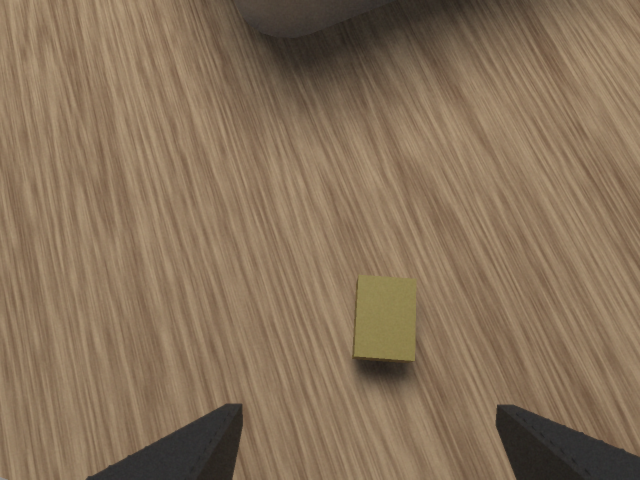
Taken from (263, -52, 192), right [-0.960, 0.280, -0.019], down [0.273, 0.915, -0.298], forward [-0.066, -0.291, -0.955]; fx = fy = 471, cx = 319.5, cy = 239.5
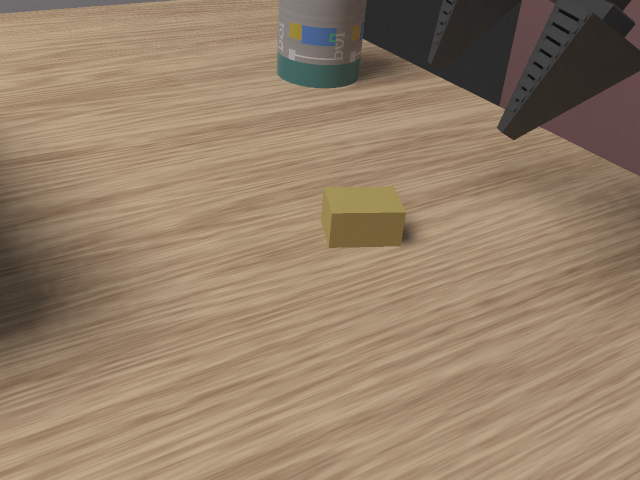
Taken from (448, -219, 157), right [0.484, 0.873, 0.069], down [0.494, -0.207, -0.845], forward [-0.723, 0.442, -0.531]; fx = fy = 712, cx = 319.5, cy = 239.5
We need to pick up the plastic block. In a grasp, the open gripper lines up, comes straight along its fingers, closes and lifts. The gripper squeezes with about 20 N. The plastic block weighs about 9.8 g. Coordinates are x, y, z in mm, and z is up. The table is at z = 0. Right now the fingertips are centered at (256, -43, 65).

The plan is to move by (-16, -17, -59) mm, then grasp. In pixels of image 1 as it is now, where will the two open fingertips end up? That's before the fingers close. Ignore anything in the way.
(299, 348) and (466, 348)

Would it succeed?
Yes
